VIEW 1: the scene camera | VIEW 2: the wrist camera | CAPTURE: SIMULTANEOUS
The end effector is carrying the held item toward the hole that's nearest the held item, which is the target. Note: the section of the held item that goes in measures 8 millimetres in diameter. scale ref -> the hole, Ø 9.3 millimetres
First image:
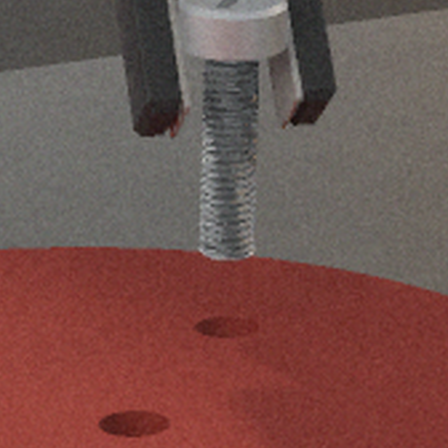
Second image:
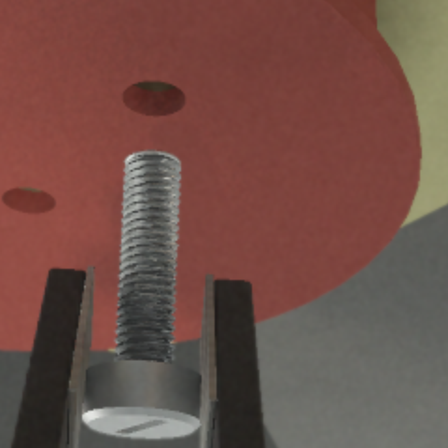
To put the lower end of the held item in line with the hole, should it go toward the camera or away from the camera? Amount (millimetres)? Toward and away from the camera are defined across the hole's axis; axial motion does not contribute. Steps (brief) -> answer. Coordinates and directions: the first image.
The first image: tip at [227, 251], hole at [226, 326]
The second image: tip at [153, 160], hole at [154, 98]
Let g be the gap along the axis, d the offset away from the first image's camera, and s the offset to the right in the first image
s ≈ 0.3 mm
In the first image it looks 10.5 mm out along the axis: 0.95 g + 0.32 d = 10.5
In the second image it looks 8.6 mm out along the axis: 0.84 g - 0.54 d + 0.12 s = 8.6
Solving: g = 10.8 mm, d = 0.9 mm
Final answer: Toward, 0.9 mm

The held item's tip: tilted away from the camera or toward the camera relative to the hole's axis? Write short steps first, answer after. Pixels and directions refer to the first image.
If it were straight, the held item would be seen about 73° from end-on
It's seen about 68° from end-on
Its back end leans 73 - 68 = 5° toward the camera, so its tip points away from the camera
Final answer: Away

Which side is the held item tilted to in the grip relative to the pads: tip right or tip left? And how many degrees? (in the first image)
Left, 1°

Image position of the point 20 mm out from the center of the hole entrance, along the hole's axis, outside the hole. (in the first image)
[223, 189]

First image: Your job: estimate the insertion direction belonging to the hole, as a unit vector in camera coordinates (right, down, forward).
[0.03, 0.98, 0.18]

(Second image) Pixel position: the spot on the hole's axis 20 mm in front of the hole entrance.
[145, 221]

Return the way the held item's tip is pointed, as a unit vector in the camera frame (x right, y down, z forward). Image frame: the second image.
[0.05, -0.91, 0.41]

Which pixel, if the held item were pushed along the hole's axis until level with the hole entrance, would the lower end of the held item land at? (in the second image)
[157, 96]

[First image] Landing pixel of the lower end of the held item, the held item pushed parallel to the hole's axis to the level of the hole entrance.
[228, 325]

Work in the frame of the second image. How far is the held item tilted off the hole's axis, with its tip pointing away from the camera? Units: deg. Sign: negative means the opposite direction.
-6

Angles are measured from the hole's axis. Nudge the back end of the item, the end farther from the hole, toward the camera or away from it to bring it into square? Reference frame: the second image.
Toward the camera
